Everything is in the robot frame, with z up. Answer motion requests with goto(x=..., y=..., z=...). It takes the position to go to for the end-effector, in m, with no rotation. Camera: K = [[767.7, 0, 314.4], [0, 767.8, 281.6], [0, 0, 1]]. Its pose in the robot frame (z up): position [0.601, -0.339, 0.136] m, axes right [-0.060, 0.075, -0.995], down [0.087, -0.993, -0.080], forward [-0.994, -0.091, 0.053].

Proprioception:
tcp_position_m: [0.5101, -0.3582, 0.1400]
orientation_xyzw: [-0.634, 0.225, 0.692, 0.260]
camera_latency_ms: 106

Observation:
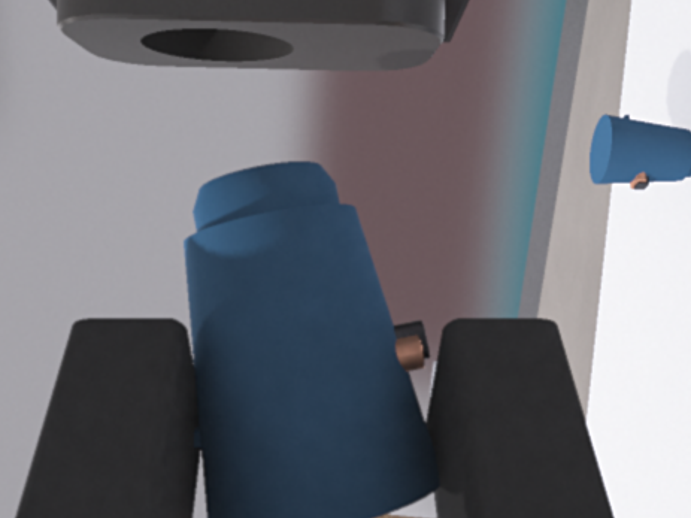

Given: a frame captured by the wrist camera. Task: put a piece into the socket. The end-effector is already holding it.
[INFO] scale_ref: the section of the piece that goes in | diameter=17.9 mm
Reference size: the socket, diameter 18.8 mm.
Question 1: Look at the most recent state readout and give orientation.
[-0.634, 0.225, 0.692, 0.260]

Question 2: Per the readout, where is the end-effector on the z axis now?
0.1400 m
